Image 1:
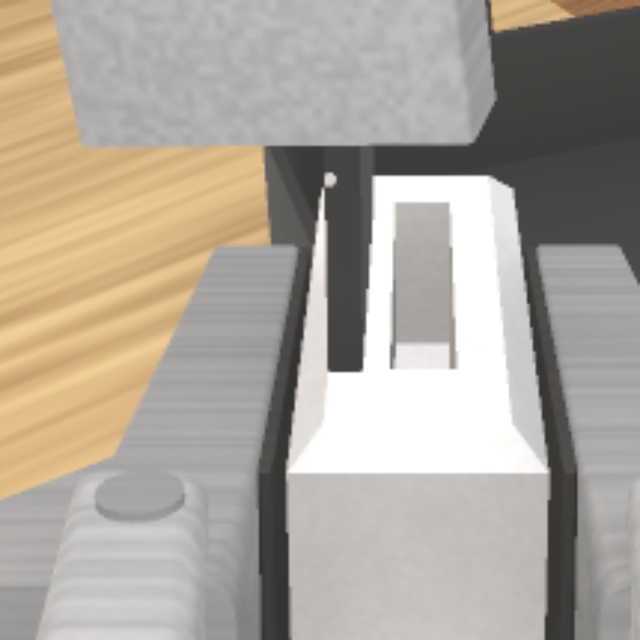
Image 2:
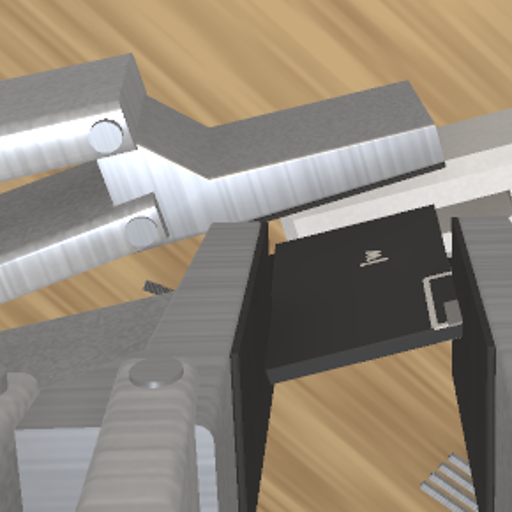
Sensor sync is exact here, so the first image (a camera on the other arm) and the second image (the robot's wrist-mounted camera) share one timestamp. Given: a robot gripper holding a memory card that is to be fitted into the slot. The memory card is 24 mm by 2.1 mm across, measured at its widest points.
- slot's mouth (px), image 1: (422, 277)
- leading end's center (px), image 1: (353, 281)
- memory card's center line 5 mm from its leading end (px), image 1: (352, 212)
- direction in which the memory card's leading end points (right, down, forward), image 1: [0.00, 0.95, 0.31]
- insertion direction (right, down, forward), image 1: [0.00, 0.95, 0.31]
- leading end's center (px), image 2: (356, 229)
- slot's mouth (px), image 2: (429, 224)
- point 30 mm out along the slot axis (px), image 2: (453, 332)
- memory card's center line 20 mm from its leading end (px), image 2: (361, 301)
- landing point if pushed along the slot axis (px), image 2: (355, 214)
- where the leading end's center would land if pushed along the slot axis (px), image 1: (354, 348)
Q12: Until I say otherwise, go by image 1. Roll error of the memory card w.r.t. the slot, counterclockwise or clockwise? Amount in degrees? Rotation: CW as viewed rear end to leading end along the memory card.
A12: 0°
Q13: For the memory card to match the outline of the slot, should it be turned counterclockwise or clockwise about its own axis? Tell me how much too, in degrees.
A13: 0°
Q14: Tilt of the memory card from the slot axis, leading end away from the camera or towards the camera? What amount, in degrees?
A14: 0°
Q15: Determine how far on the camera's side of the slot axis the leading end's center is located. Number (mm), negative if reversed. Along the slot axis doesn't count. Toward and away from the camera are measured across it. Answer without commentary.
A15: 10.3
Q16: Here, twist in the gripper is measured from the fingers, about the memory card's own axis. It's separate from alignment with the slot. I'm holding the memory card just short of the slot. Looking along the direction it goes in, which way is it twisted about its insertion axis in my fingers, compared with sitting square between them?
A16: Counterclockwise
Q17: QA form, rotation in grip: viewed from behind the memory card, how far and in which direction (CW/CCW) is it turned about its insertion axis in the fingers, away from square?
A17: 13° CCW
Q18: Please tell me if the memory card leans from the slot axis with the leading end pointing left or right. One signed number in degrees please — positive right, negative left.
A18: 0
